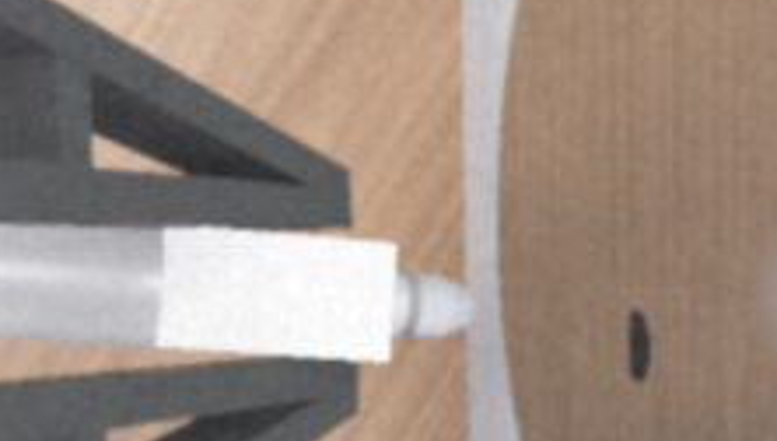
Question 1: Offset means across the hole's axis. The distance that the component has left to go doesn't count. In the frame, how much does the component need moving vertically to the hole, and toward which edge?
3 mm, toward the bottom edge
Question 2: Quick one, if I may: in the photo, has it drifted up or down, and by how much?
Up, 3 mm
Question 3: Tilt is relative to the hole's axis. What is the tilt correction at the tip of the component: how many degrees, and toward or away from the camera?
2° toward the camera
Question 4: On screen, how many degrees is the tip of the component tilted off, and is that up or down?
6°, down
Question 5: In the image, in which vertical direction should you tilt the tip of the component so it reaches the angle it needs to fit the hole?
Up
